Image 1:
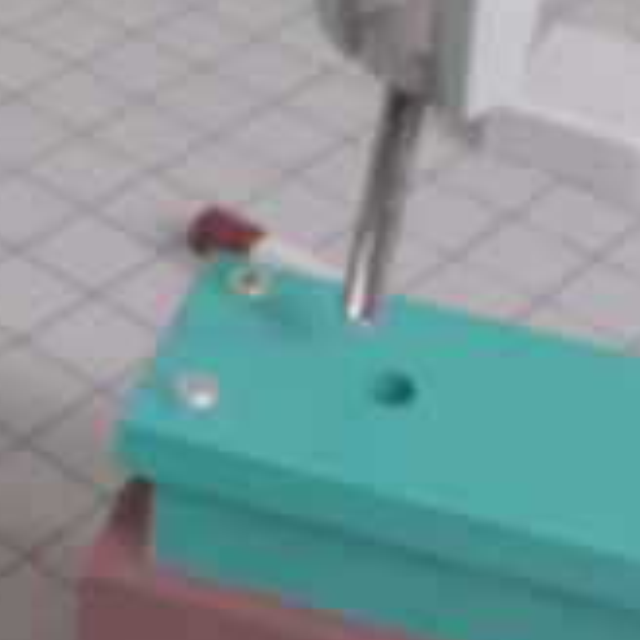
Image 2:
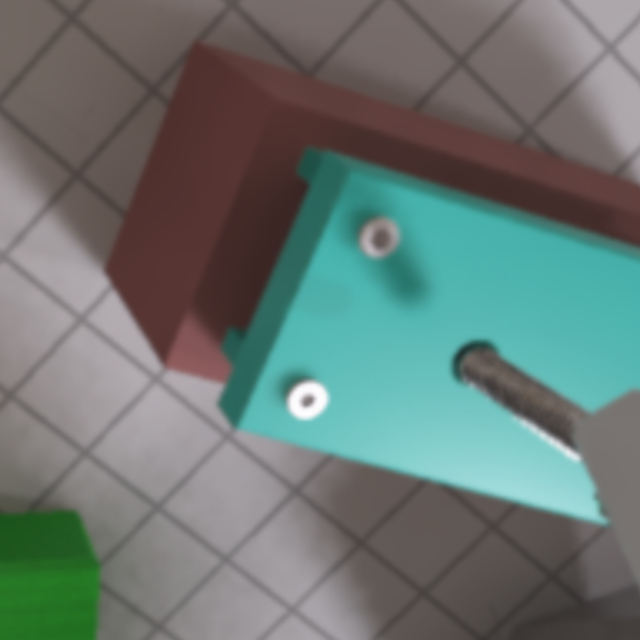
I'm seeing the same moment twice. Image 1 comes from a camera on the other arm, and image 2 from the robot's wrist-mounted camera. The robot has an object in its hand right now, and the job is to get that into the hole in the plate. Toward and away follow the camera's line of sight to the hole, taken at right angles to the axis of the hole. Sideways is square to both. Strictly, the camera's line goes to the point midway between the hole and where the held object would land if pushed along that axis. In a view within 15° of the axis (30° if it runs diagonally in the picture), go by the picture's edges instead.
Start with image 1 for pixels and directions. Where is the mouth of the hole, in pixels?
x=388, y=388

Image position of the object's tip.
x=358, y=314

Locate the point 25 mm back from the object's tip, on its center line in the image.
x=413, y=63

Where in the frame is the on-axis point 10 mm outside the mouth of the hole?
x=403, y=299

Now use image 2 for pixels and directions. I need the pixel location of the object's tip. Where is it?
x=477, y=365

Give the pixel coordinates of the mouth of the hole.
x=475, y=362

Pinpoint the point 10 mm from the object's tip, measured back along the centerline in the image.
x=539, y=406

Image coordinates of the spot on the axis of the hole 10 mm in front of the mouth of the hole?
x=525, y=407

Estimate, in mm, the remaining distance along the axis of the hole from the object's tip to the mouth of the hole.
6.2 mm

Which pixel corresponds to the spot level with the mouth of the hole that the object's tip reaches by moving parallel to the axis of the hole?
x=448, y=339

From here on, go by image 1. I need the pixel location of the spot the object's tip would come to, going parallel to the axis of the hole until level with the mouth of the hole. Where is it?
x=350, y=368

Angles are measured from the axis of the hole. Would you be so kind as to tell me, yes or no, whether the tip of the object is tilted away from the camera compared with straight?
No

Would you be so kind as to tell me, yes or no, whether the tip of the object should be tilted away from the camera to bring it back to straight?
Yes

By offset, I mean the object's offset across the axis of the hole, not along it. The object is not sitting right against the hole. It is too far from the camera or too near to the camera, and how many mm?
Too far from the camera, by 2.1 mm.

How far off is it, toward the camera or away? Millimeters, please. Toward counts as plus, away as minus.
-2.1 mm
